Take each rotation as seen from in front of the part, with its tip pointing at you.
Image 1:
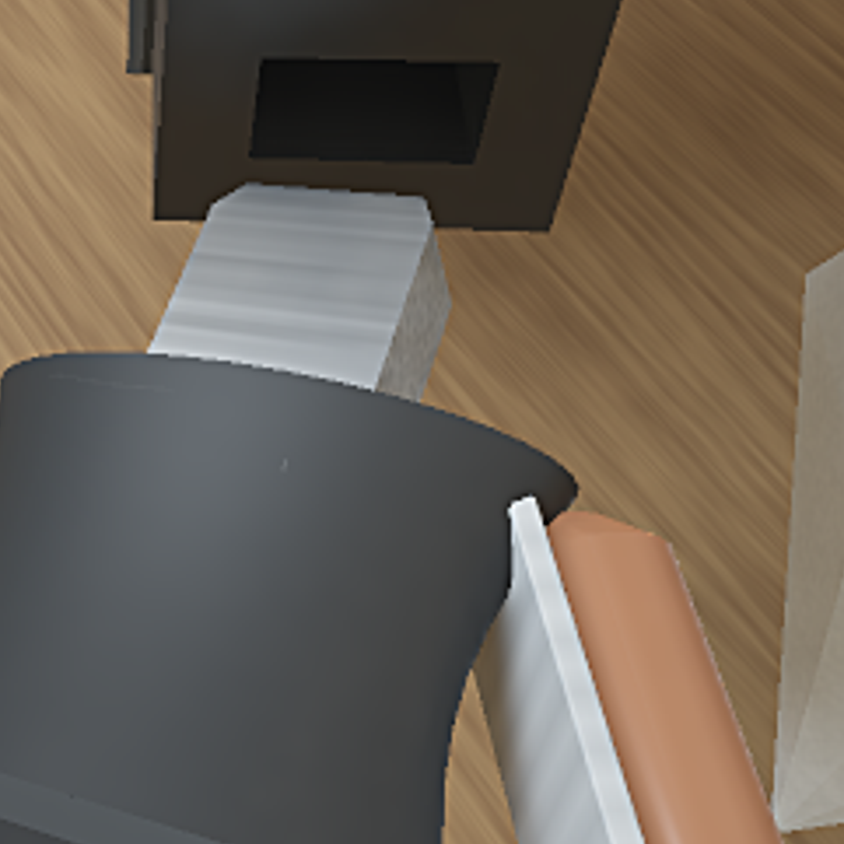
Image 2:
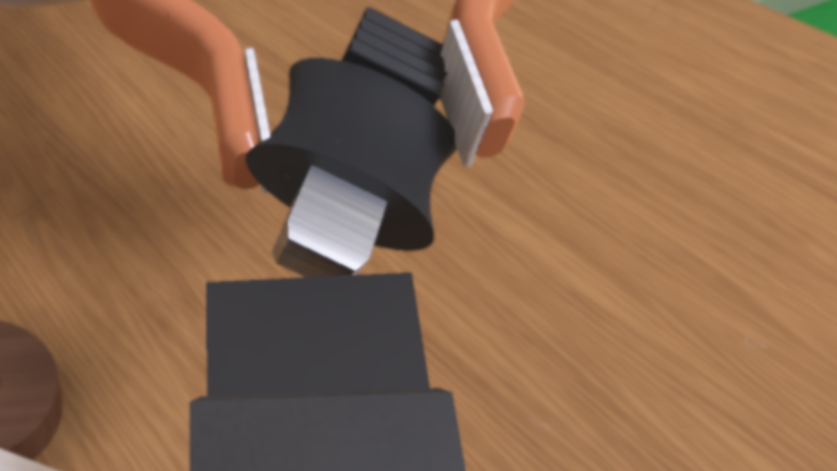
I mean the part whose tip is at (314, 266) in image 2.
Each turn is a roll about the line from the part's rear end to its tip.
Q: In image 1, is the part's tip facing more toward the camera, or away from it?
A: away
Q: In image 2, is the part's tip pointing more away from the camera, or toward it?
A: toward
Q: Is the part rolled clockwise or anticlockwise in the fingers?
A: clockwise
